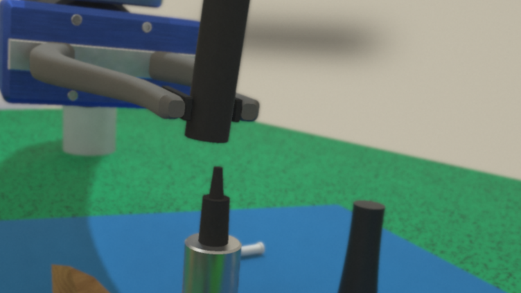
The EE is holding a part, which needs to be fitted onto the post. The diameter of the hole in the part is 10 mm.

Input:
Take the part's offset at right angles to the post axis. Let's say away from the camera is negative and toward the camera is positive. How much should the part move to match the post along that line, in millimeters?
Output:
+7.9 mm
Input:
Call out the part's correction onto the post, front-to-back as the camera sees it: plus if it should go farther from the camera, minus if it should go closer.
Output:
-7.9 mm
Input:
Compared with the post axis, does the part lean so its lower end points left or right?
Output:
Left
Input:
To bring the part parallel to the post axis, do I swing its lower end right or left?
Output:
Right
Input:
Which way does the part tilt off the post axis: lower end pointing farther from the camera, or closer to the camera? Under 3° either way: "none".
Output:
none
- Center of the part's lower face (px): [206, 139]
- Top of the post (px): [218, 167]
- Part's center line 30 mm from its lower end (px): [221, 35]
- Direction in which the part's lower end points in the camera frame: [-0.14, 0.97, 0.19]
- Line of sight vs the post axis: 77°
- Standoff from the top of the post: 6.5 mm
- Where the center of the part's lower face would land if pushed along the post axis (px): [204, 160]
